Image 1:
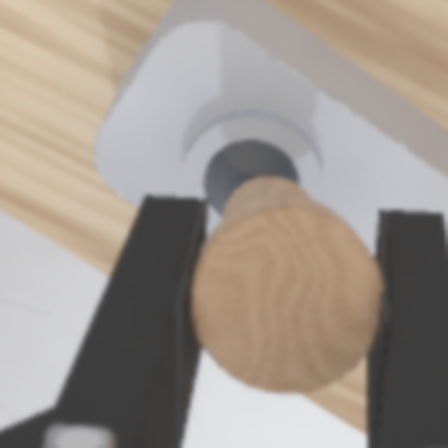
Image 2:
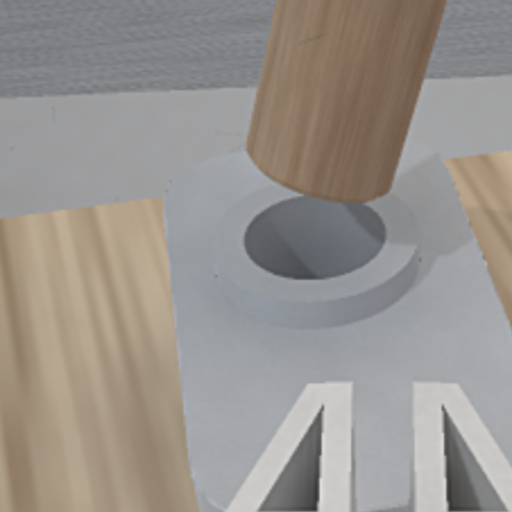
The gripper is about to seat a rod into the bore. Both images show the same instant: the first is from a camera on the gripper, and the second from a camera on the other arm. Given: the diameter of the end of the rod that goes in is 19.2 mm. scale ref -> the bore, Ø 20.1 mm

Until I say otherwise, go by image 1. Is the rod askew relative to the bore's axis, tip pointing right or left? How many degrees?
2° left
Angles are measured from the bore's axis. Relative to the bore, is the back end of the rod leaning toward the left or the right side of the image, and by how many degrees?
Toward the right side, 2 degrees
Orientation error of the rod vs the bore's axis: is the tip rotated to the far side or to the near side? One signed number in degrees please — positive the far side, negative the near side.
21
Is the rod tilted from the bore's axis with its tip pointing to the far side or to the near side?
far side
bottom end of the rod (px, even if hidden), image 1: (270, 224)
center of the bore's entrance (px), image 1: (251, 184)
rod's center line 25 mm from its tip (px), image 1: (273, 239)
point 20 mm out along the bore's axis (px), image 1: (243, 228)
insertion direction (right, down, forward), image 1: [0.08, -0.53, 0.85]
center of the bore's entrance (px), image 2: (315, 235)
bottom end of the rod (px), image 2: (317, 172)
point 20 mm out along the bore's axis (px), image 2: (302, 103)
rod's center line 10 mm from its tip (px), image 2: (337, 95)
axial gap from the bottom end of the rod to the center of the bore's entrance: 13.2 mm
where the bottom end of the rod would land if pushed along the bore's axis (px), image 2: (325, 257)
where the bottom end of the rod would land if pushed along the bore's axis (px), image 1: (274, 195)
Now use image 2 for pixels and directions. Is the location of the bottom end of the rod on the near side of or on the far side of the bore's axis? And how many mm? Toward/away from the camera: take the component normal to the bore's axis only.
5.1 mm to the near side
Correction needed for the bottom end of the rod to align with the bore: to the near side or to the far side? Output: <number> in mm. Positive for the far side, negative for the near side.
5.1
